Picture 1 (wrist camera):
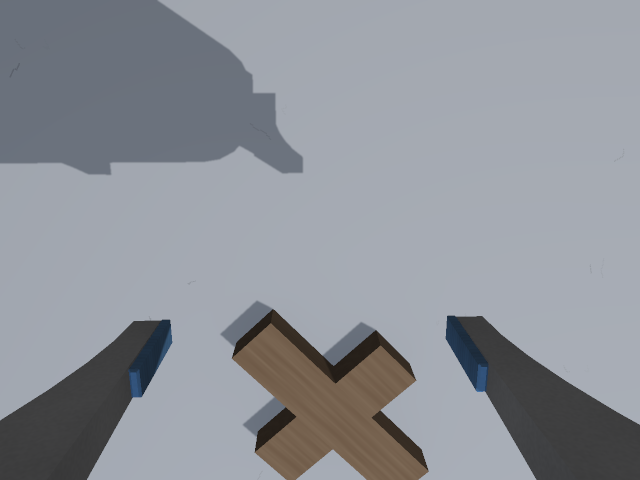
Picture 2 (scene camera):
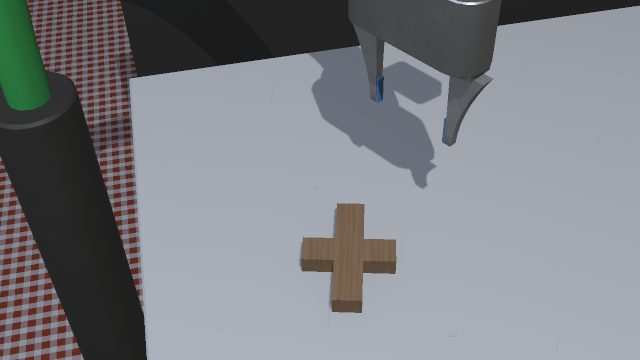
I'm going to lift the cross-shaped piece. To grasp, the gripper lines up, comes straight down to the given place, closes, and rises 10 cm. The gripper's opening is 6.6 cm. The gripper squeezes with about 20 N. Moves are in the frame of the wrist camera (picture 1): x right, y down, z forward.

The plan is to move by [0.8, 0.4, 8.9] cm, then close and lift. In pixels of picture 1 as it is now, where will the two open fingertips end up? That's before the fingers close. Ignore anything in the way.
[253, 301] and [412, 299]

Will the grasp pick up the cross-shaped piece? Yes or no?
No
